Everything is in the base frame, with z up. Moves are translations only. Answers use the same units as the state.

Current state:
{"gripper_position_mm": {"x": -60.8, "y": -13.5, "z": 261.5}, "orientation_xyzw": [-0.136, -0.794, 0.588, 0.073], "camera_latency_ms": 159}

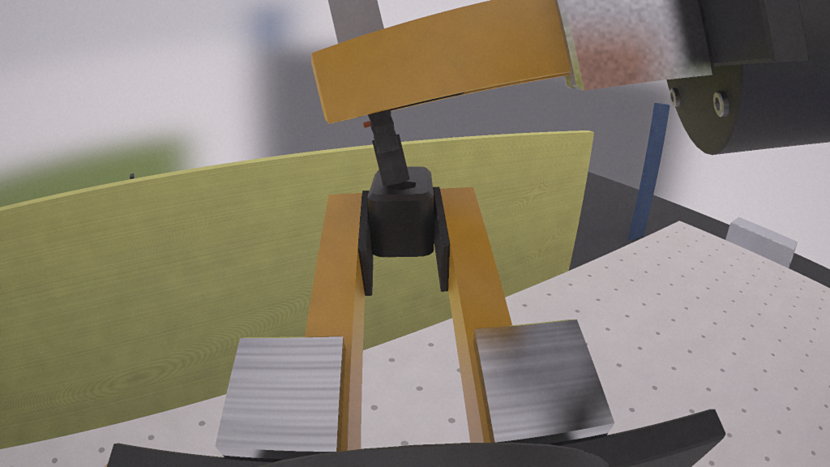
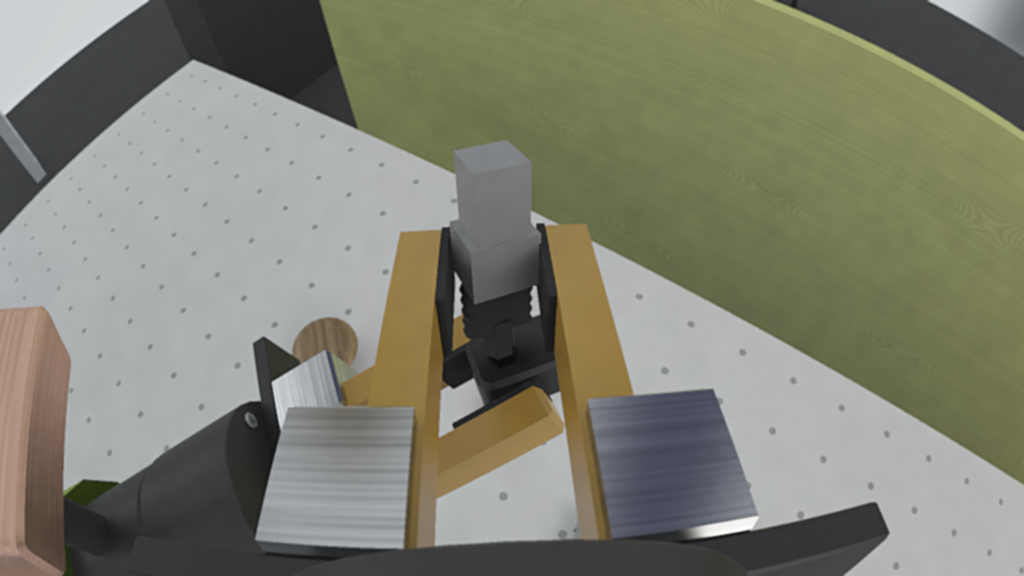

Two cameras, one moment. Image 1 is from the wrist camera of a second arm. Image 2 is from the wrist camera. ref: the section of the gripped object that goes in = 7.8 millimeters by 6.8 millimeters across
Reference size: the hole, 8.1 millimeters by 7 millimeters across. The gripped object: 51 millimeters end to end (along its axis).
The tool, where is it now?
{"x": -60.8, "y": -13.5, "z": 261.5}
